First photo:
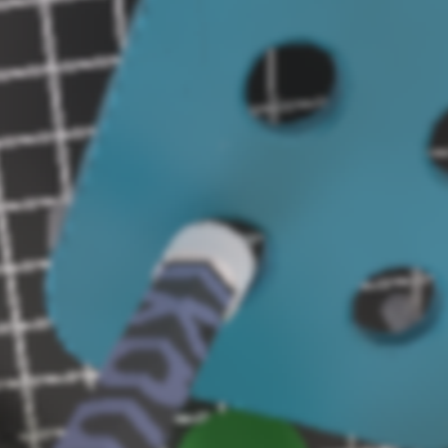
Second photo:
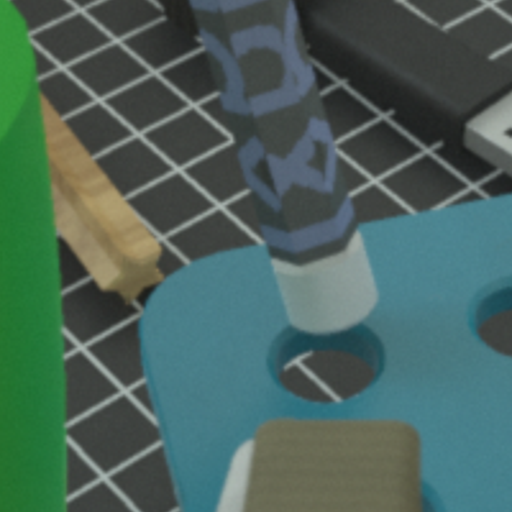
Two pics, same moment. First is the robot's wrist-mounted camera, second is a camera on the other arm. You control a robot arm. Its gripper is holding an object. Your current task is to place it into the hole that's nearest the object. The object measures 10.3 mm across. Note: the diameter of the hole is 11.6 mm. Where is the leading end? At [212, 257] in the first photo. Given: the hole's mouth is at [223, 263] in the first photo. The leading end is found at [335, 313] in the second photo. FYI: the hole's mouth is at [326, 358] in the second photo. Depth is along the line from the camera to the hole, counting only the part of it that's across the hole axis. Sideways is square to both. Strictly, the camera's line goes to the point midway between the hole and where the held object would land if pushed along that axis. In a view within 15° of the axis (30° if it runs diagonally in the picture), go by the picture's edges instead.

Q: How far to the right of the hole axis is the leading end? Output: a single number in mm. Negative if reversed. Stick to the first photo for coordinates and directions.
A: -1
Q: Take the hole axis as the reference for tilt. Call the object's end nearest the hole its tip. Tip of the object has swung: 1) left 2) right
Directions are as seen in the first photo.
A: 2
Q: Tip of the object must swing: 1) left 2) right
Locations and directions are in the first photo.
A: 1
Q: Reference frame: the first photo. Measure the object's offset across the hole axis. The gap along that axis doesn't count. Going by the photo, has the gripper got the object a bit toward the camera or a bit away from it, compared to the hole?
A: A bit toward the camera, 3 mm.
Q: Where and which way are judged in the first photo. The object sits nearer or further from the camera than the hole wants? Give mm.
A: Nearer, 3 mm.
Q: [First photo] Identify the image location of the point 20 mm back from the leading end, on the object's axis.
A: [169, 338]
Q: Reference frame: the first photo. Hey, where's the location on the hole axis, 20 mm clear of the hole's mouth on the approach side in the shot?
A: [248, 338]
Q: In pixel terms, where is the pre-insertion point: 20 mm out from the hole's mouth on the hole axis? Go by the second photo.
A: [322, 229]
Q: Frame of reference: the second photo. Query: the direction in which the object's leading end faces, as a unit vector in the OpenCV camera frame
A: [0.23, 0.89, 0.40]
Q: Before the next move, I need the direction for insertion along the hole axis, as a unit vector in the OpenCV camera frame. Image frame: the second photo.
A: [-0.01, 0.77, 0.64]
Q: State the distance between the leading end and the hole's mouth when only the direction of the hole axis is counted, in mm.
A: 4
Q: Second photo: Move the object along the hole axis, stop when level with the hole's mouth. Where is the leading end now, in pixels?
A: [336, 337]
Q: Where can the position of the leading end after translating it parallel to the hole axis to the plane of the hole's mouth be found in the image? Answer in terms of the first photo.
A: [208, 244]
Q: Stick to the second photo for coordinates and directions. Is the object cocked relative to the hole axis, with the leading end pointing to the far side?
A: no
